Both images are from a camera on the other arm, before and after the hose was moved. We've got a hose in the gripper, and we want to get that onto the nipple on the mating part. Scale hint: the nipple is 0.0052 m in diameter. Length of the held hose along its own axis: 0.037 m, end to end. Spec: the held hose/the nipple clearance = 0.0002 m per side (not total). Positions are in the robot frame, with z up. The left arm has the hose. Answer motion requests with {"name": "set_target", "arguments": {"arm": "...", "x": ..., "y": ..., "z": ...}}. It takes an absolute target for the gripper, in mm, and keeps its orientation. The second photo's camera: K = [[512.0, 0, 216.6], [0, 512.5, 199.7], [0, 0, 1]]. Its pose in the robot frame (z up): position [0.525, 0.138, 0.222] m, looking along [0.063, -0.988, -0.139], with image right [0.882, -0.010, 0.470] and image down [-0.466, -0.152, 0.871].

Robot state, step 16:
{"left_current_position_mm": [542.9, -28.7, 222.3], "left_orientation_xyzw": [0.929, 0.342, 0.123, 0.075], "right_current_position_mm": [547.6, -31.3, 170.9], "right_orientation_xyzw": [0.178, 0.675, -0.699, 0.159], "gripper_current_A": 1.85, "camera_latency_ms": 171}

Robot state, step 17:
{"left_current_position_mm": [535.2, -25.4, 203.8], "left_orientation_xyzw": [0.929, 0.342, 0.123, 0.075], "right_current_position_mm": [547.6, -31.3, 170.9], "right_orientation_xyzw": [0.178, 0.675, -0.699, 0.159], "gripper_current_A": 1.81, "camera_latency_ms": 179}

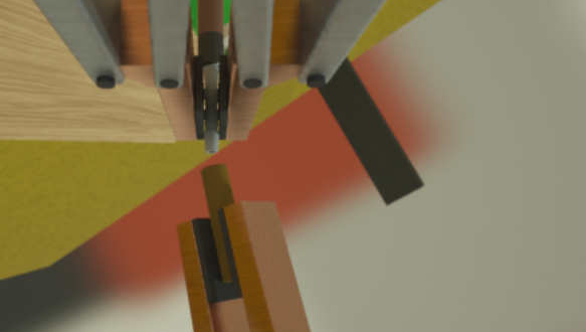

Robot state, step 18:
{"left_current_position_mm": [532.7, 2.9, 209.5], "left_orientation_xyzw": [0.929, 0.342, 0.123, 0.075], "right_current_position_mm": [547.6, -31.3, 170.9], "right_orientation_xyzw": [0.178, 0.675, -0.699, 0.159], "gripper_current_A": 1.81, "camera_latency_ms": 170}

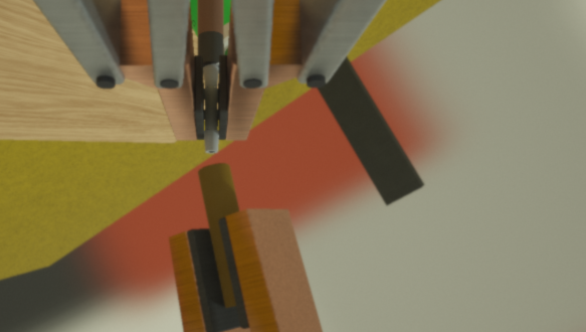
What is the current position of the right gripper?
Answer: [547.6, -31.3, 170.9]
